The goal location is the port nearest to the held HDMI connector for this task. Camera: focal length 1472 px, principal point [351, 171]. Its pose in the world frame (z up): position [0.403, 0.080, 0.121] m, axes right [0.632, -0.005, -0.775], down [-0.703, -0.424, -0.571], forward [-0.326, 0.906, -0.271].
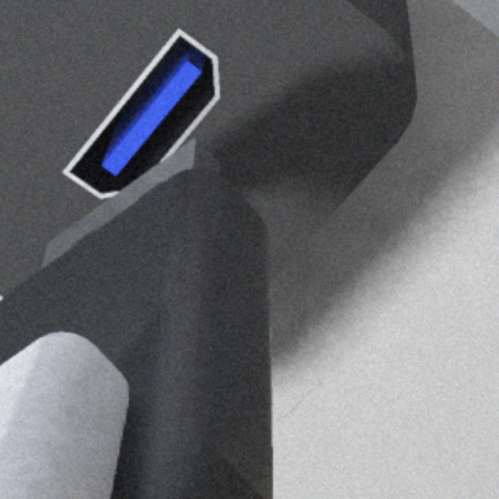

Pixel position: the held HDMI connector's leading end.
[141, 210]
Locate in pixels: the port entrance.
[149, 123]
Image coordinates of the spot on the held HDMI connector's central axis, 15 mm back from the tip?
[124, 323]
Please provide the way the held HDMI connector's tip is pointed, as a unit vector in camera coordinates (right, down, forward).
[-0.06, -0.46, 0.89]
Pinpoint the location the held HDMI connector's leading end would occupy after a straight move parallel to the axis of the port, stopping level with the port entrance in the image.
[152, 169]
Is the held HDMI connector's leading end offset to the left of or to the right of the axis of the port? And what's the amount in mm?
1 mm right
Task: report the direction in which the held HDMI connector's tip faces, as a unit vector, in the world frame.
[0.00, 1.00, 0.06]
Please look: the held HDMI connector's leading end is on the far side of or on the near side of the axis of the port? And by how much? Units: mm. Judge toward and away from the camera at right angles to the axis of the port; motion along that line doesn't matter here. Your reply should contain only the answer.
4 mm to the far side
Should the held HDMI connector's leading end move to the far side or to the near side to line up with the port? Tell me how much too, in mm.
4 mm to the near side
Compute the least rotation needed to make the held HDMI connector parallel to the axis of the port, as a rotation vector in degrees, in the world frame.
[-4, 0, 0]
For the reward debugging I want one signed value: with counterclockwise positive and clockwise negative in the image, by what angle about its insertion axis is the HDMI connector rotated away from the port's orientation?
-14°
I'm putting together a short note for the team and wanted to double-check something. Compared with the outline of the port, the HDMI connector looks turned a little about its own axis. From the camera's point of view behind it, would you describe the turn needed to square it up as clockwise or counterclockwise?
Counterclockwise
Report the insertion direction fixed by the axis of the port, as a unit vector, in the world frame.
[0.00, 1.00, 0.00]
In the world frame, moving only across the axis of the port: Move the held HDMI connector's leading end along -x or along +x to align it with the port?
+x
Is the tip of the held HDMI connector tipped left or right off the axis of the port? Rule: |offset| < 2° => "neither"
Left
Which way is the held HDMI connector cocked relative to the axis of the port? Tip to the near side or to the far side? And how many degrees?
1° to the near side
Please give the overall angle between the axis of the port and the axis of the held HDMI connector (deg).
4
